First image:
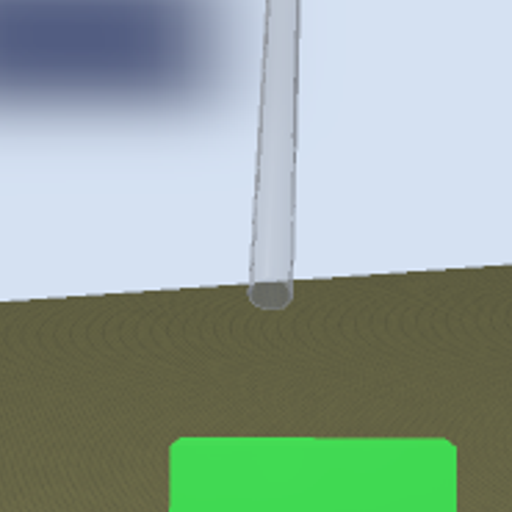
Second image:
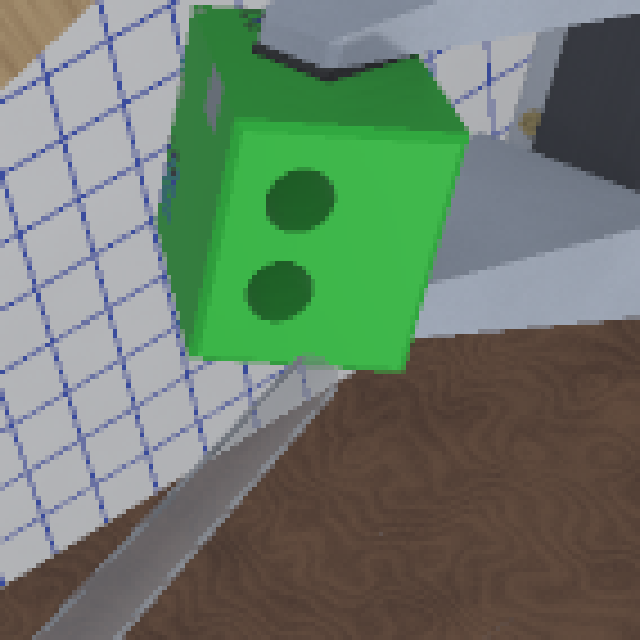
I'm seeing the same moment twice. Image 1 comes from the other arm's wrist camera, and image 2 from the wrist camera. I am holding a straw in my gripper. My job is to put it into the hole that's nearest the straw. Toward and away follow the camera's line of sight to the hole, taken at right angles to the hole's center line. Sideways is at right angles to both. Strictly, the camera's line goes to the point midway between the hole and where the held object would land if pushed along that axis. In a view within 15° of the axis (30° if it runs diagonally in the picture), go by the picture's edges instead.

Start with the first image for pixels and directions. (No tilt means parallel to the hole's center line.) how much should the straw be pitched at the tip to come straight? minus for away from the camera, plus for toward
-31°
